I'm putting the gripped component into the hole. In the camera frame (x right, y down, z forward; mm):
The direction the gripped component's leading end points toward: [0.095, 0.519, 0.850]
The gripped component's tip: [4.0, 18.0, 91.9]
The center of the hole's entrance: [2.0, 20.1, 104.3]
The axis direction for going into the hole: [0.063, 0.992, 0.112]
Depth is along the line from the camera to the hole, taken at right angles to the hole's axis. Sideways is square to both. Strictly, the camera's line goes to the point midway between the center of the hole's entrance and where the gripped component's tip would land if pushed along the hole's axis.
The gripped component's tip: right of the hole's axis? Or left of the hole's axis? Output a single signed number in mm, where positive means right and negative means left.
2.3
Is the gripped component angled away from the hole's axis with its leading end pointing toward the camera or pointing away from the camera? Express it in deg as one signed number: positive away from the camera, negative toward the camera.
52
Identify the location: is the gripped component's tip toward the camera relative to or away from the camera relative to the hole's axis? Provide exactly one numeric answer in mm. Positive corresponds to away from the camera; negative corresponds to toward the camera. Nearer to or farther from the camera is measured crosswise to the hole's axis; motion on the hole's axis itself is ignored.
-12.0
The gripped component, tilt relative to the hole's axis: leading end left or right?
Right
